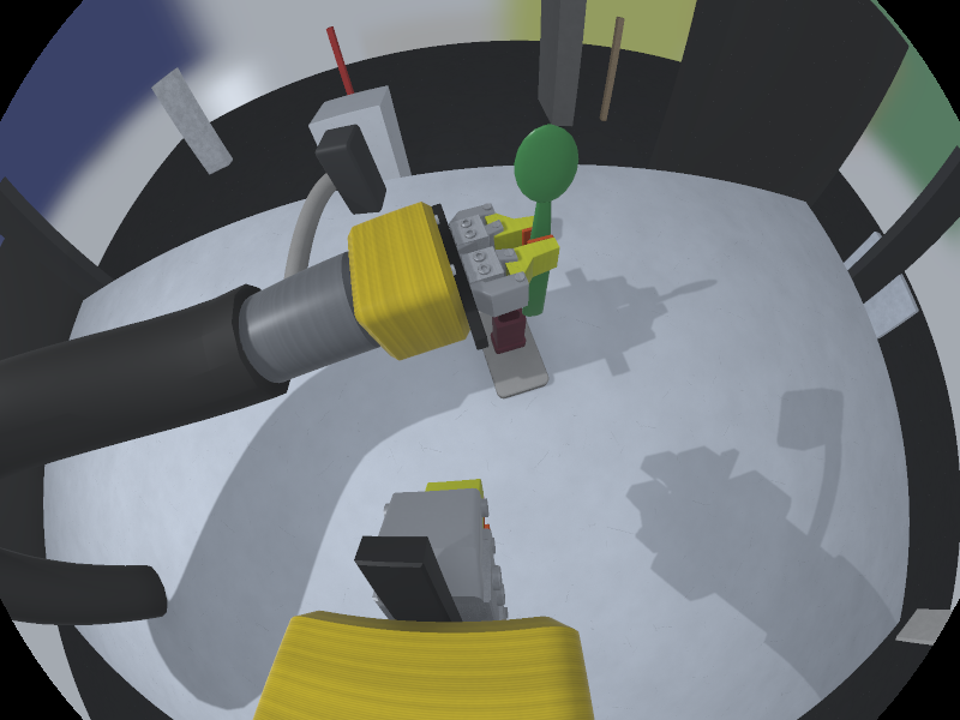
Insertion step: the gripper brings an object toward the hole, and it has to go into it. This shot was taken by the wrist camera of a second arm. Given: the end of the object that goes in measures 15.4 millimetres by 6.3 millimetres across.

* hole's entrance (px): (509, 316)
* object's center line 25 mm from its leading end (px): (534, 295)
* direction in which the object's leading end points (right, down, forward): [0.08, 0.37, 0.93]
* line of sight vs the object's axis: 29.8°
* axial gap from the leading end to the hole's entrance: 1.3 mm
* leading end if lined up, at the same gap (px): (509, 315)
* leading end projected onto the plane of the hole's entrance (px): (532, 314)
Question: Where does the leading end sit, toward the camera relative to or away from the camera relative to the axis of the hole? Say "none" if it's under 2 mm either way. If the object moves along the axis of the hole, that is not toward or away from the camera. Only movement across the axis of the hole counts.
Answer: away
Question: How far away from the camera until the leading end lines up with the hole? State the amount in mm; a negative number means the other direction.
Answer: -3.0
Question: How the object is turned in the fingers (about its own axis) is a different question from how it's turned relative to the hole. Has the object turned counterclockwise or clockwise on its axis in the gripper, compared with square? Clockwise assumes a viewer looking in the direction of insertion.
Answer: clockwise
